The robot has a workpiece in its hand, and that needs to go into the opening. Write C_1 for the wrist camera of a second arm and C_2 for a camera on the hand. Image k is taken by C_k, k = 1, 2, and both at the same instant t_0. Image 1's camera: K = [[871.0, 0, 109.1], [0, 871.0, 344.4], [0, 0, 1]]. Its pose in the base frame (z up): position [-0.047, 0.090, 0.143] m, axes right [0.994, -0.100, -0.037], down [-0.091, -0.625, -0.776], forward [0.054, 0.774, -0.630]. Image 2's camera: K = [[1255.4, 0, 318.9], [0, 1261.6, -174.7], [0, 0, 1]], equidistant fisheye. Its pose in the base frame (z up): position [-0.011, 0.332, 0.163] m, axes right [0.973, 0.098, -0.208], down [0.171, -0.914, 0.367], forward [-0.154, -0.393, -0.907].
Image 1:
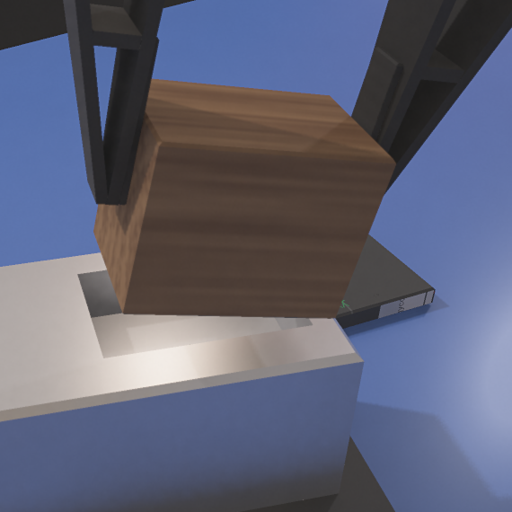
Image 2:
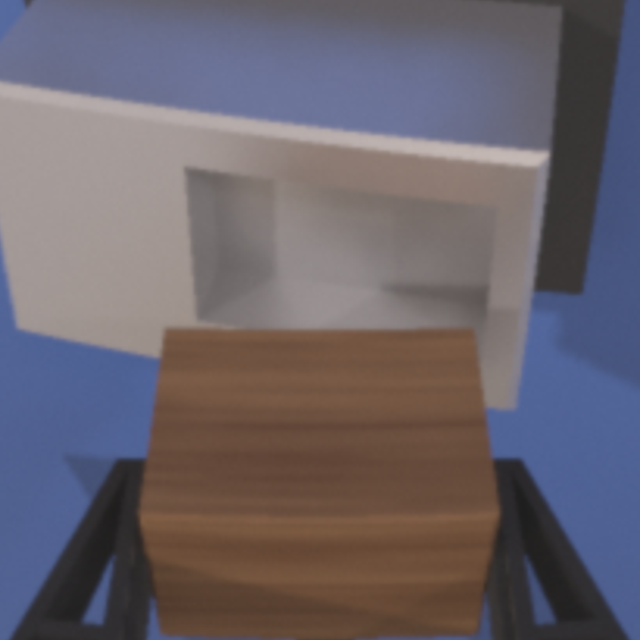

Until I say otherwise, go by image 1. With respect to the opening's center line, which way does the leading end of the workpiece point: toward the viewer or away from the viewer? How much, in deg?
4° toward
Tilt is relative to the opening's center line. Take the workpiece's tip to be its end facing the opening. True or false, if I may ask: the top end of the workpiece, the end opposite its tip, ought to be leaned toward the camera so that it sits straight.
True
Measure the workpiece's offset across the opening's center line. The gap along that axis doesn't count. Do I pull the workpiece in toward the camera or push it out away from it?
Push it out away from the camera, 10.1 mm.
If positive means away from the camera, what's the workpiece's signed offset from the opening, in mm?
-10.1 mm
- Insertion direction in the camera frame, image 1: [0.04, 0.78, 0.63]
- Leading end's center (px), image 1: [209, 276]
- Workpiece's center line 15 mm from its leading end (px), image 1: [231, 197]
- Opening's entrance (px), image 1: [189, 298]
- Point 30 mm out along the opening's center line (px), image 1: [193, 153]
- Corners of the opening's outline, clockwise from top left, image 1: [77, 274], [263, 247], [313, 325], [103, 358]
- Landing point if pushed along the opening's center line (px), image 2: [338, 329]
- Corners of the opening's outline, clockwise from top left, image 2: [184, 166], [498, 206], [481, 361], [196, 320]
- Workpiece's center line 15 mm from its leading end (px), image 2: [319, 488]
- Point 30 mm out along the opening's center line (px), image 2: [282, 446]
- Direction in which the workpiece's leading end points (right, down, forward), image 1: [-0.17, 0.79, 0.59]
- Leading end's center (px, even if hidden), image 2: [319, 395]
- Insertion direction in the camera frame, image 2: [0.21, -0.37, 0.91]
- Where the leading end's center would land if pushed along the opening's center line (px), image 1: [207, 332]
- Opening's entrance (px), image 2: [337, 269]
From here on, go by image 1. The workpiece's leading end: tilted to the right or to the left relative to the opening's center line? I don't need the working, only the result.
Left
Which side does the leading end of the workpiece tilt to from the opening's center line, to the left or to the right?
Left
